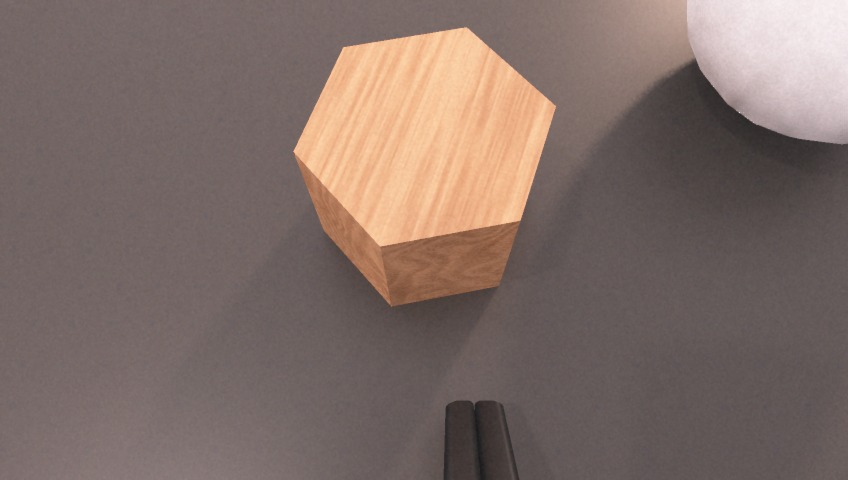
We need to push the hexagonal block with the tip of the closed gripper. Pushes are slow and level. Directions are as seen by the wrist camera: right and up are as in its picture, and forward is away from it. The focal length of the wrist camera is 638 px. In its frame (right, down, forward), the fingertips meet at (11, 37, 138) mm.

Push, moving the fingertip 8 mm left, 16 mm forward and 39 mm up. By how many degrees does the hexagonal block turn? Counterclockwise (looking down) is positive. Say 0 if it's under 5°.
0
